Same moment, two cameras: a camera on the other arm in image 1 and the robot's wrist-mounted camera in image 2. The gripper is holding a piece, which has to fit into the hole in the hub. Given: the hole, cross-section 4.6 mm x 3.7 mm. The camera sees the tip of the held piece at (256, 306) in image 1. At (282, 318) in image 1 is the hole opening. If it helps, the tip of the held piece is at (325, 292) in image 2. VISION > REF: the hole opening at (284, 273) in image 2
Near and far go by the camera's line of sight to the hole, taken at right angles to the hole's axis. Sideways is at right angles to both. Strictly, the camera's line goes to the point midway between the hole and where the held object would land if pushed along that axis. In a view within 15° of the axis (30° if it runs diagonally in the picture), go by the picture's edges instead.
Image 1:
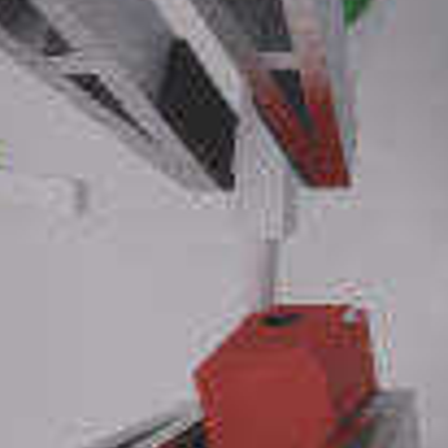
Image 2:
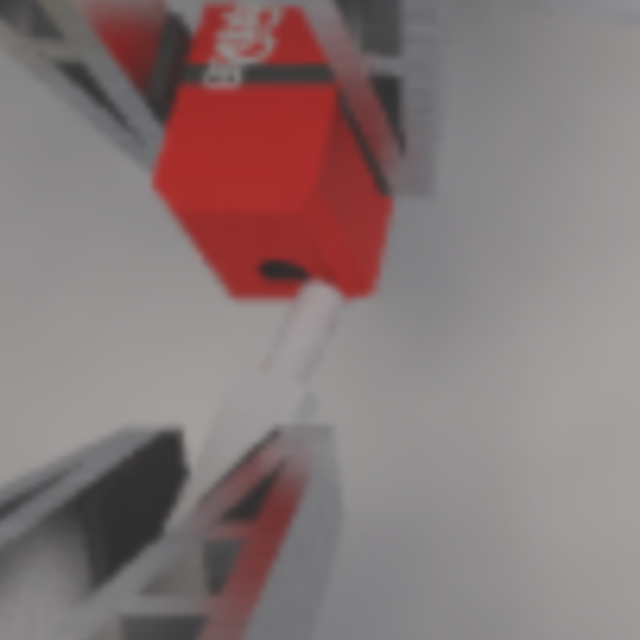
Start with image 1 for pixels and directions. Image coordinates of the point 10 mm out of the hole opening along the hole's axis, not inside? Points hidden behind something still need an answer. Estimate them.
(266, 239)
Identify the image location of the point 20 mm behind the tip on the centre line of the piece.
(267, 146)
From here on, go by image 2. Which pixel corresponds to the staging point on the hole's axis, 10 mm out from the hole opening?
(261, 368)
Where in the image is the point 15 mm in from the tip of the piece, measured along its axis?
(254, 434)
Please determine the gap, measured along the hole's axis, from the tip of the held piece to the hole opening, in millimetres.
1.0 mm
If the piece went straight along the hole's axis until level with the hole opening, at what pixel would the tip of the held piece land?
(327, 283)
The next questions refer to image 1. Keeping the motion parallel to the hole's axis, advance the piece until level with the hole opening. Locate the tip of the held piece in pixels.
(257, 313)
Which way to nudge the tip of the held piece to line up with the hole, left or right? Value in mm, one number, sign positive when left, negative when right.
-2.5
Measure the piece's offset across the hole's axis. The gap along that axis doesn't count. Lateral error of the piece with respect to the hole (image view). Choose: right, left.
Left
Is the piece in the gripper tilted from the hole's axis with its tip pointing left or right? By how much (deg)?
left, 13°
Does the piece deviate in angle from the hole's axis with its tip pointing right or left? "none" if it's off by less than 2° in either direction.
left
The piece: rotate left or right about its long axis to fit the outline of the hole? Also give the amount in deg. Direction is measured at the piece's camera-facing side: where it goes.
Unclear from this view: somewhere between 1° right and 40° right. I'd look again from closer, or from another side.
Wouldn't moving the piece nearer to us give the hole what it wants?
Yes
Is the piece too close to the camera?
No.
